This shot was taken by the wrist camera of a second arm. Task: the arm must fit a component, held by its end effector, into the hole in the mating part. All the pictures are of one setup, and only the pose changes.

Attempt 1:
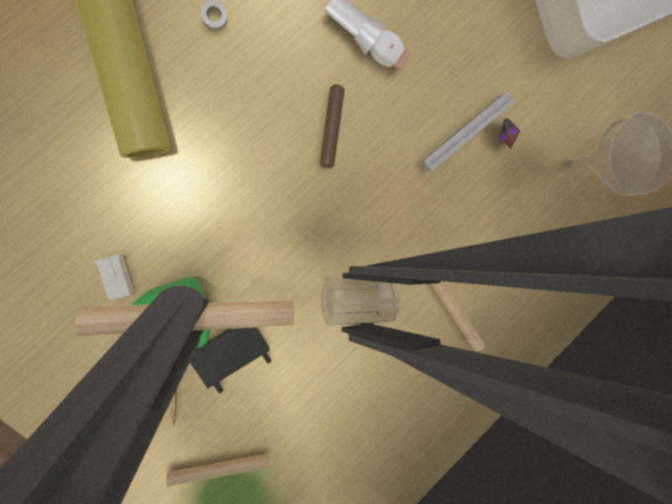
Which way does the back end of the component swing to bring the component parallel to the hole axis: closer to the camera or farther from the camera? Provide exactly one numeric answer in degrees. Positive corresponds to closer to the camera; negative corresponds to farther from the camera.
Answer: 0
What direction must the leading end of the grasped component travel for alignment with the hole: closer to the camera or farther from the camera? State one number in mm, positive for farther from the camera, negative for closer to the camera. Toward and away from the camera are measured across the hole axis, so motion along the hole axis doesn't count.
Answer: 0.3
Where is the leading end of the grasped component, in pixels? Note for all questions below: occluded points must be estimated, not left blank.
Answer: (291, 312)

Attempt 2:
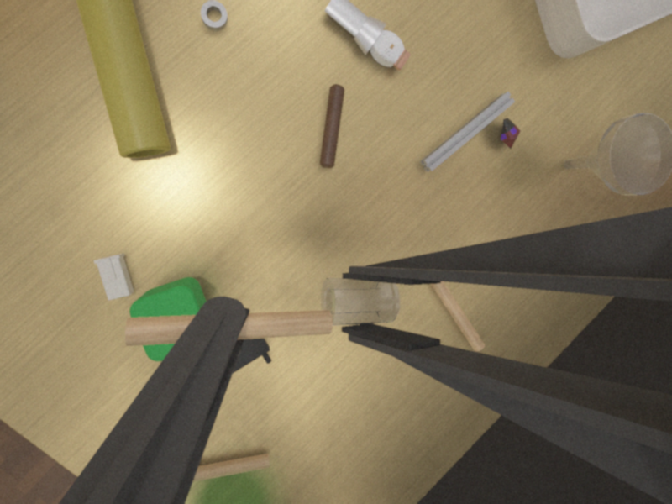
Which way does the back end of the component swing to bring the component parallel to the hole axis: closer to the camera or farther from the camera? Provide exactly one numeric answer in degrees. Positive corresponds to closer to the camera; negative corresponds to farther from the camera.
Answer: 0
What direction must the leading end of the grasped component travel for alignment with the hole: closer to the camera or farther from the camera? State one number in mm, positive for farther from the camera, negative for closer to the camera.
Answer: 1.3
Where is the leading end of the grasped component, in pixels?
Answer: (328, 322)

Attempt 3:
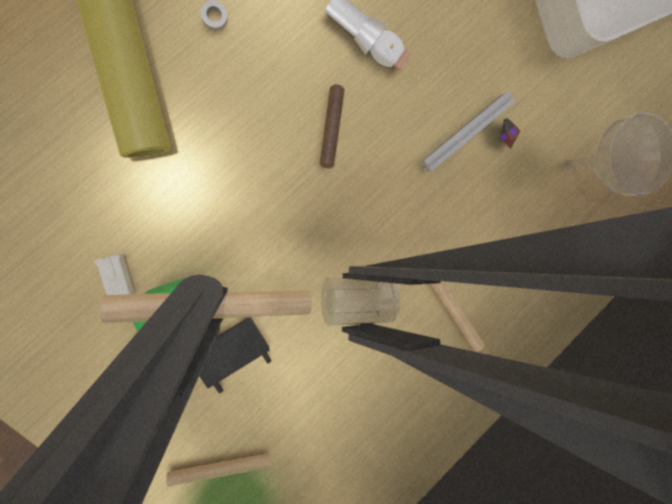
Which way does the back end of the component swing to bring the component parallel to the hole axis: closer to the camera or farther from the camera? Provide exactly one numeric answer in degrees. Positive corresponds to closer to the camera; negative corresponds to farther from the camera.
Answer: 0
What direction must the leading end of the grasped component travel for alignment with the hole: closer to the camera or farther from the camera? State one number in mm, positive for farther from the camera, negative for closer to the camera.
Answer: 0.0
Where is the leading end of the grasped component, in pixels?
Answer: (308, 302)

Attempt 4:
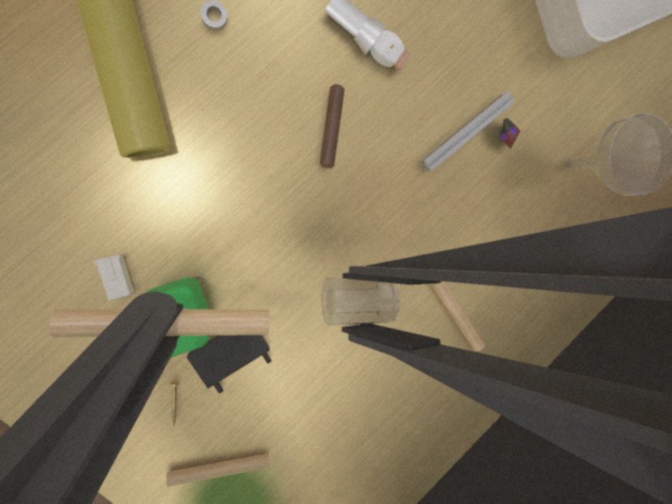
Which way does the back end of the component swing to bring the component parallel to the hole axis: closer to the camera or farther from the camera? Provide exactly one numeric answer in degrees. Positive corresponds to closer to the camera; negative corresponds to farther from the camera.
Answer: 3
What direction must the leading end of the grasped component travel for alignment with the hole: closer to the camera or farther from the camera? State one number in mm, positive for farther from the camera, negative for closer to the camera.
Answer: -2.6
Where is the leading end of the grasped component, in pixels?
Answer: (268, 322)

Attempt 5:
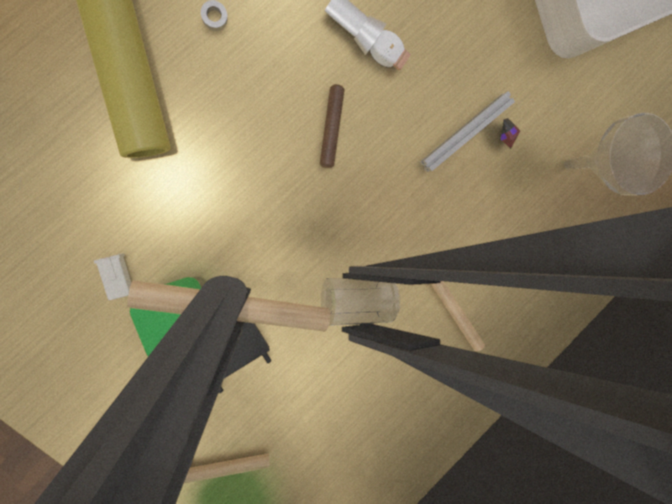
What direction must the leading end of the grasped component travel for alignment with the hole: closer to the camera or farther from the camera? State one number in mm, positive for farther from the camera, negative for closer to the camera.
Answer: 0.0
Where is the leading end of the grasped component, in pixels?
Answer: (326, 319)

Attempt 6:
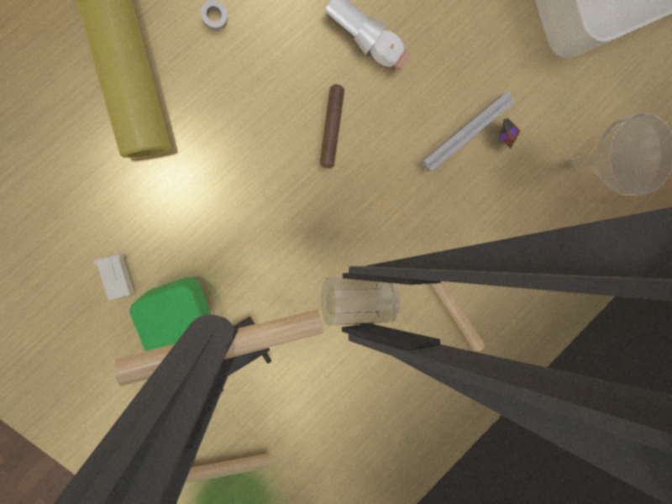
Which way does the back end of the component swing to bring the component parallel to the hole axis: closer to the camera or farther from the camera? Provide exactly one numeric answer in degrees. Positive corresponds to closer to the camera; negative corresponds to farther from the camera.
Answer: 8
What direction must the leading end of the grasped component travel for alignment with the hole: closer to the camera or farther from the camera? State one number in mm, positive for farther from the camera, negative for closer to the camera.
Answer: 5.5
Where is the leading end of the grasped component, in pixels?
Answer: (319, 321)

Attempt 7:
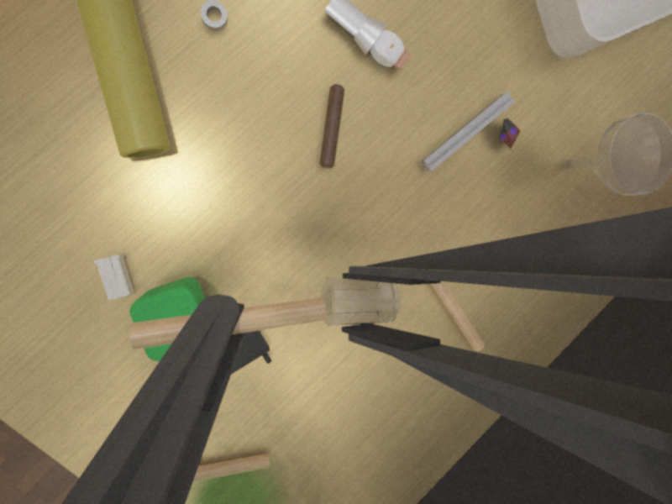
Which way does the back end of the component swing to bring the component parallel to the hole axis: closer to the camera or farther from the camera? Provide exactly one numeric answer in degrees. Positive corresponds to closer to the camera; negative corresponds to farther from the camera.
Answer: 6
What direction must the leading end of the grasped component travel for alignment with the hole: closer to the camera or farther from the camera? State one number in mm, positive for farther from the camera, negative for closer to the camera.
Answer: -3.5
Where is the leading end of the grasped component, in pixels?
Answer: (323, 308)

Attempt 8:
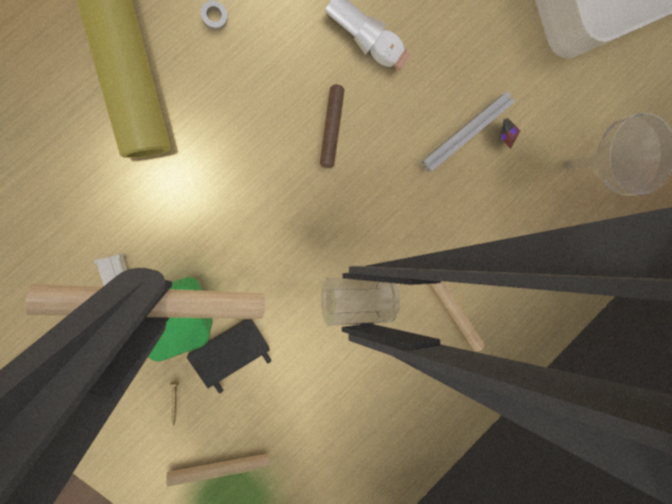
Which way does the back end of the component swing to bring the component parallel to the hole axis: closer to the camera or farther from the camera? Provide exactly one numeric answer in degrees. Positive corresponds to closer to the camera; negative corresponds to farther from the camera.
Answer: -4
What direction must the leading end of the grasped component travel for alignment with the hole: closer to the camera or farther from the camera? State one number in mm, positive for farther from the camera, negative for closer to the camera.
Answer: 3.3
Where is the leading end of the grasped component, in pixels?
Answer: (262, 306)
